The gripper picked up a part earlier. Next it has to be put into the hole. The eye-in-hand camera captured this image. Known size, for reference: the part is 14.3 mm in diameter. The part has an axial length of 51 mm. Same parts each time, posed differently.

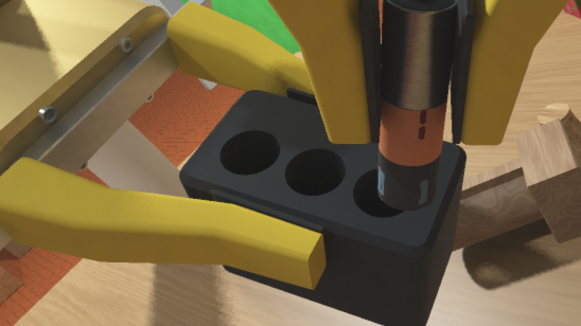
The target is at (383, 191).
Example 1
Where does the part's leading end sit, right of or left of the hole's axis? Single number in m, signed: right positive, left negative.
0.0060

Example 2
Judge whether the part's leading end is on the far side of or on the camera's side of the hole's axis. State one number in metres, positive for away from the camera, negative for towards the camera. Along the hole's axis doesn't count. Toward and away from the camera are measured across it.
-0.0116

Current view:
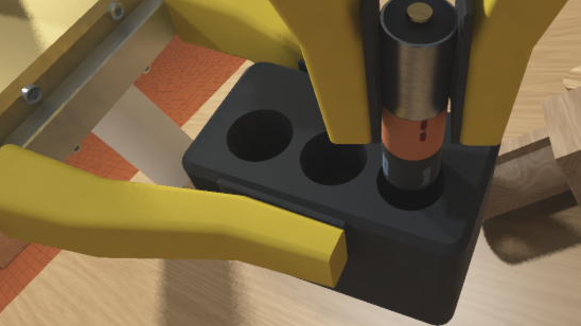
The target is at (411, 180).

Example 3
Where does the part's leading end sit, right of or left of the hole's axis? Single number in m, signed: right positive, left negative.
-0.0001

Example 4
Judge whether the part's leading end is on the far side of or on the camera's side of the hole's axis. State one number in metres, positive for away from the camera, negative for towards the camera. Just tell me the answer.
0.0039

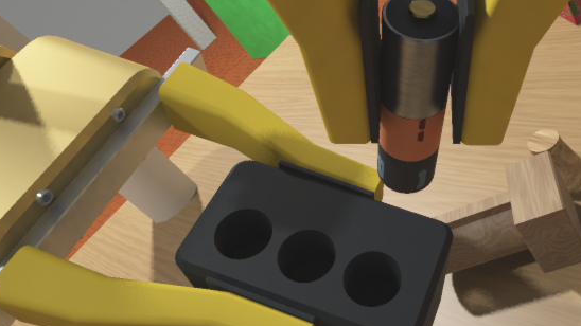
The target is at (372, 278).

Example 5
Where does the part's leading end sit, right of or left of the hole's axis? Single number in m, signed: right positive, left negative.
0.0093

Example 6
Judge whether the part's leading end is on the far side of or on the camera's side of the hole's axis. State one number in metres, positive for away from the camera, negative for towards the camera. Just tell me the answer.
0.0128

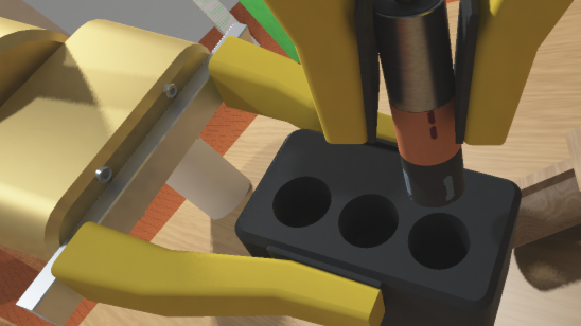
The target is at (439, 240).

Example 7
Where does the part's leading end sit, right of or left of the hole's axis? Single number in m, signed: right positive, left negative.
0.0002

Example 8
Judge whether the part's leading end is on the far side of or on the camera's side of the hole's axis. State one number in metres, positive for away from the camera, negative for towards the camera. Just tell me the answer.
0.0036

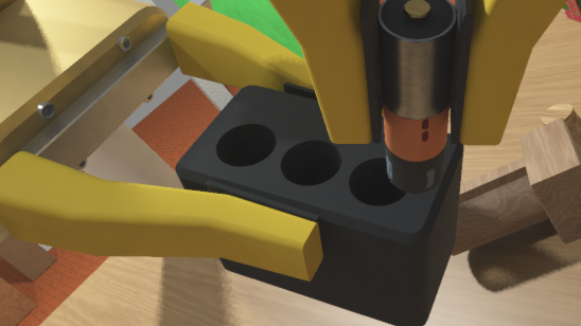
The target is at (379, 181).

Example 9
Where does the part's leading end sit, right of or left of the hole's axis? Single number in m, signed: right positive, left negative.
0.0095

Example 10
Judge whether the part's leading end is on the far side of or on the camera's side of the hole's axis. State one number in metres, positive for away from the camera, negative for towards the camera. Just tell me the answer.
-0.0072

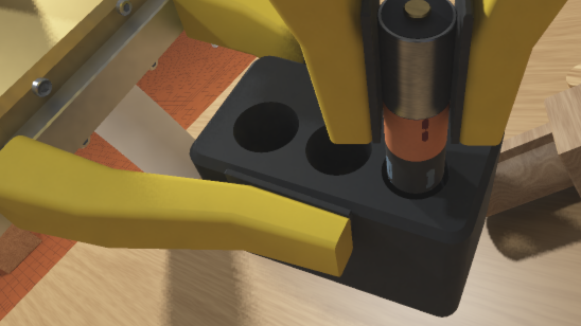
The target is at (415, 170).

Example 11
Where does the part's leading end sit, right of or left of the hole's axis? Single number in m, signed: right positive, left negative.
0.0000

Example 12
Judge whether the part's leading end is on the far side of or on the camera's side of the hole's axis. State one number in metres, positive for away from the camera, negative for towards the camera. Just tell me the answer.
0.0000

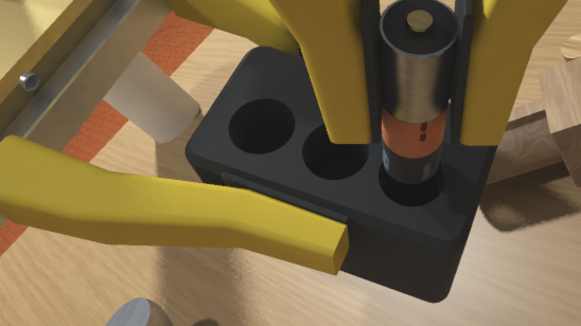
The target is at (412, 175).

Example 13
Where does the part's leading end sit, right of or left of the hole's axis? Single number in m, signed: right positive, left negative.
-0.0005

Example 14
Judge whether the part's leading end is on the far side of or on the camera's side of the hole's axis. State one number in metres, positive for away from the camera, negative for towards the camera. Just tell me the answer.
0.0036

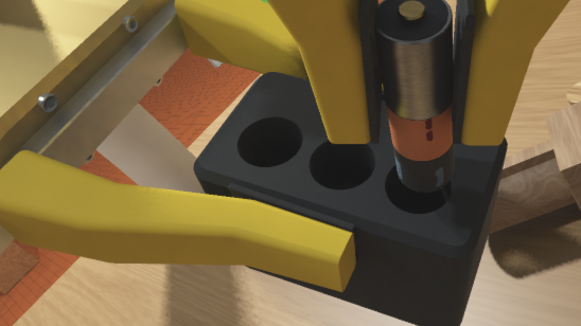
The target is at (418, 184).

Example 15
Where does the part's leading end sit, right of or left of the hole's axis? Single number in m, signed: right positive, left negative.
0.0016

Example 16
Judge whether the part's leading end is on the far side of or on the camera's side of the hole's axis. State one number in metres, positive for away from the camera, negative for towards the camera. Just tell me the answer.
0.0031
